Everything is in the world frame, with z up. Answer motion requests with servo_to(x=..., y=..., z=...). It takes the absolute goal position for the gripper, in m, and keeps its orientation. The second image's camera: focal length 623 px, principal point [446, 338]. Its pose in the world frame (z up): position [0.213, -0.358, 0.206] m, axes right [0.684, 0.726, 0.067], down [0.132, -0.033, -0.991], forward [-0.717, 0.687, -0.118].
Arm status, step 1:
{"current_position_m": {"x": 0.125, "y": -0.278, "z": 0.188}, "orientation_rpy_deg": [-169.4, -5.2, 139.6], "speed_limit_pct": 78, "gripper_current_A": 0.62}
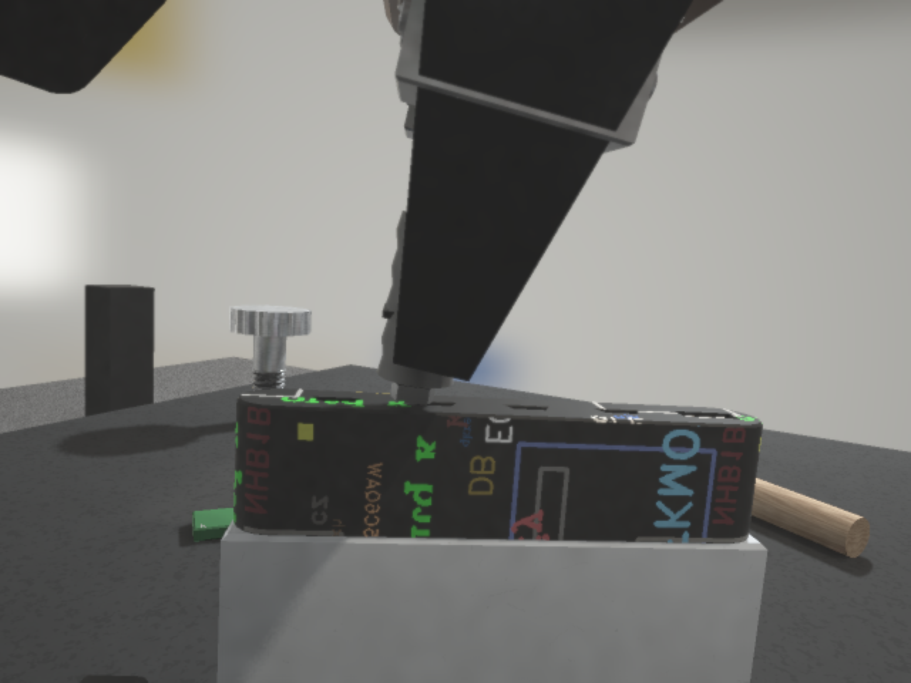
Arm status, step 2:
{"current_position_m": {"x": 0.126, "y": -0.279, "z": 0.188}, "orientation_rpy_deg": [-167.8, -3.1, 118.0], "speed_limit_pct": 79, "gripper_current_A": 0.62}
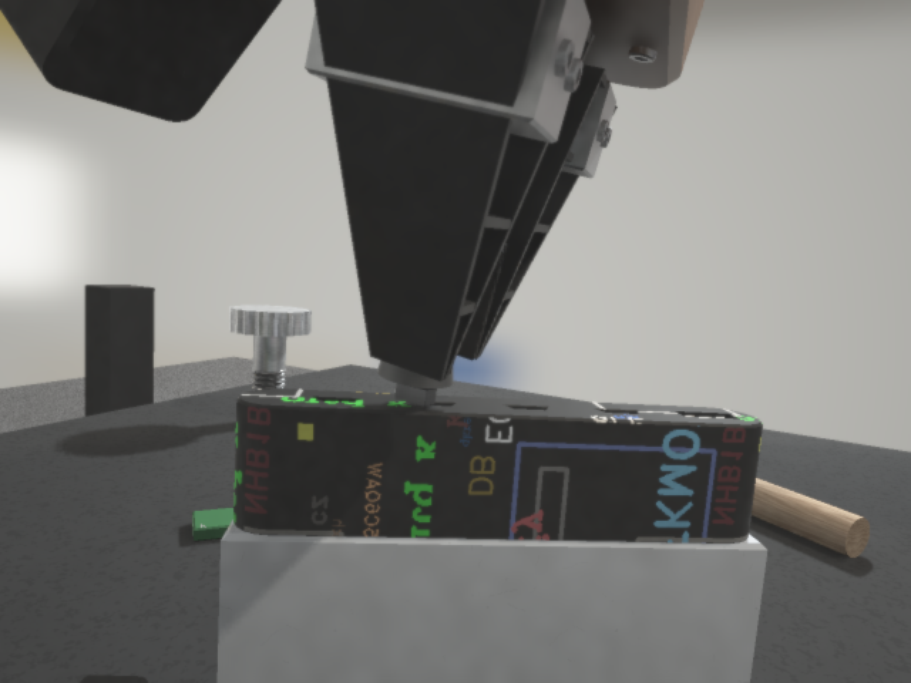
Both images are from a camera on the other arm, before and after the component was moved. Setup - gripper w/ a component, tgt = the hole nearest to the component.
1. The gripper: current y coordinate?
-0.279
